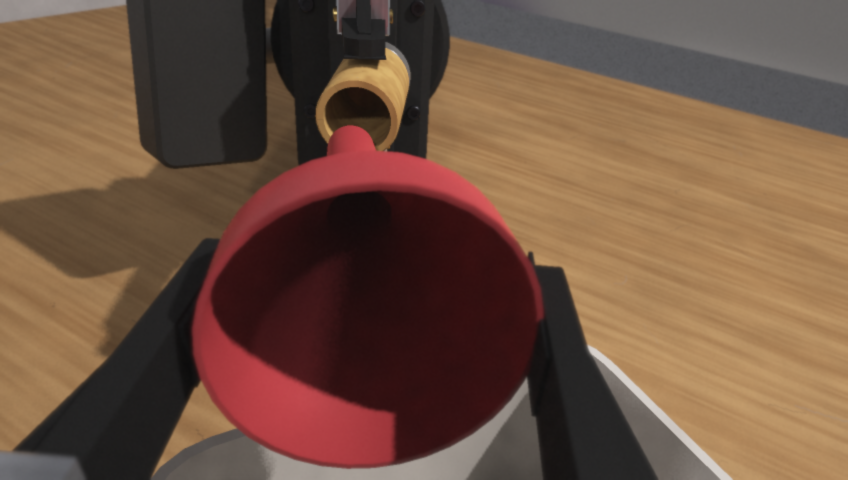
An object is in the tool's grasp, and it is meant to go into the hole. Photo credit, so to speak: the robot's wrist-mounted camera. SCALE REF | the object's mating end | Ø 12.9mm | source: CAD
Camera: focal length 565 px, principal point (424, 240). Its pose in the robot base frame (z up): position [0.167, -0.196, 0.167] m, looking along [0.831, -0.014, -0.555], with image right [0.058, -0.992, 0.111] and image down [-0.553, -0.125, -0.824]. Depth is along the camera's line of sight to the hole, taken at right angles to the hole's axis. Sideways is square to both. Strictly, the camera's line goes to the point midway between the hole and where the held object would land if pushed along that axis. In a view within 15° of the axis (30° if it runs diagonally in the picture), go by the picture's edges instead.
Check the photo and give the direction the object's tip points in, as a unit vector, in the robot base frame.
[0.97, 0.20, -0.13]
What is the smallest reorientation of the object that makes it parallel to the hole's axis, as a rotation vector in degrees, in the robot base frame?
[0, -8, -11]
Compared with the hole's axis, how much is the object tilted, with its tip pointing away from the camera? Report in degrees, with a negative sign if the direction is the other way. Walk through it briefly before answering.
Tip at (350, 147)
50 mm back along its center line: (364, 252)
If it were straight, that would be at (296, 283)
The difference has a component of 48.0 px toward the camera
At about 5.23 px/mm, that's 48.0 / 5.23 = 9.2 mm
Its rear end leans asin(9.2 / 50) = 11° that way, so its tip points away from the camera
Answer: 11
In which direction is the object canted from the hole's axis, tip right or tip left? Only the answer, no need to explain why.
left
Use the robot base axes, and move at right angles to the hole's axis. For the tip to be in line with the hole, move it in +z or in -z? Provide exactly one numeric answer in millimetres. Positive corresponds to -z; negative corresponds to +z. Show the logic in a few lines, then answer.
Move right ≈ -1.0 mm, along [0.00, -0.95, -0.30]
Move away from the camera ≈ -4.7 mm, along [0.00, 0.30, -0.95]
z: -1.0 × -0.3 + -4.7 × -0.95 = 4.8 mm
Answer: -4.8
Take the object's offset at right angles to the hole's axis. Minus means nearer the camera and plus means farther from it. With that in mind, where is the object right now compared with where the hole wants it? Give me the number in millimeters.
+4.7 mm
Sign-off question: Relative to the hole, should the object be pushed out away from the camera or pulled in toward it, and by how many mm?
In toward the camera, 4.7 mm
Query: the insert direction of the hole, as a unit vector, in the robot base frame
[1.00, 0.00, 0.00]
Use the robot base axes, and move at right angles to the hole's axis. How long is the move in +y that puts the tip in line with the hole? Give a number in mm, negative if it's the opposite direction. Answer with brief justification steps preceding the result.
Move right ≈ -1.0 mm, along [0.00, -0.95, -0.30]
Move away from the camera ≈ -4.7 mm, along [0.00, 0.30, -0.95]
y: -1.0 × -0.95 + -4.7 × 0.3 = -0.5 mm
Answer: -0.5
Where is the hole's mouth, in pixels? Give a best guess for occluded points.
(357, 120)
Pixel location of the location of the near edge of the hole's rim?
(369, 90)
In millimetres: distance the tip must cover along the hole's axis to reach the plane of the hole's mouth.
4.8 mm
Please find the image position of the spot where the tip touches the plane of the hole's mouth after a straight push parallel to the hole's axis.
(354, 139)
